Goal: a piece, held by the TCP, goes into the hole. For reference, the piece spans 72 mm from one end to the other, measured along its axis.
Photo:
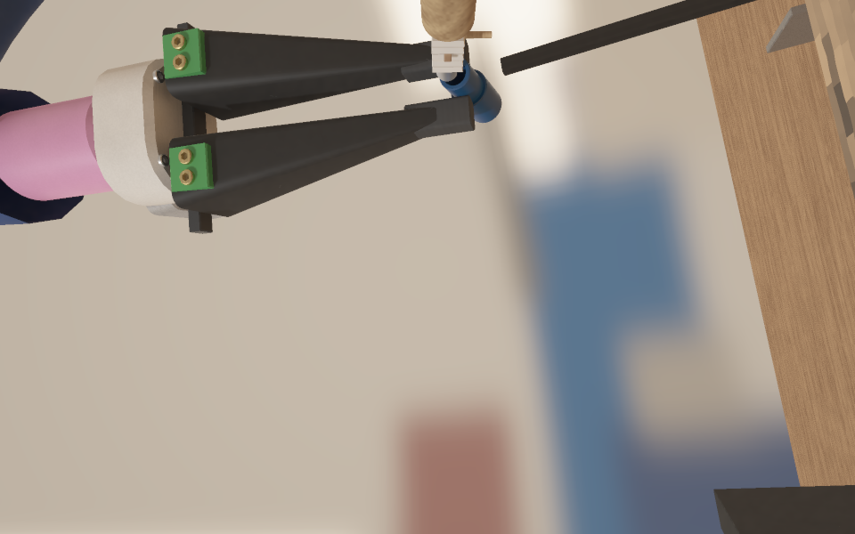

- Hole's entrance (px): (454, 73)
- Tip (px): (446, 71)
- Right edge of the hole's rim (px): (465, 71)
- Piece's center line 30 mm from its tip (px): (448, 19)
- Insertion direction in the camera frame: [0.39, 0.01, 0.92]
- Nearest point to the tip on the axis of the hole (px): (452, 71)
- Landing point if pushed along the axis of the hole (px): (449, 74)
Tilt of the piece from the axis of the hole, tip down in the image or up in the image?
Down
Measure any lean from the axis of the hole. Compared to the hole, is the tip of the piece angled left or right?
Left.
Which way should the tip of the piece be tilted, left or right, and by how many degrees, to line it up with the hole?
Right, 21 degrees
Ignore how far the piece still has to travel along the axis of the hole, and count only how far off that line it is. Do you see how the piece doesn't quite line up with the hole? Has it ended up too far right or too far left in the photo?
It's ended up too far left.
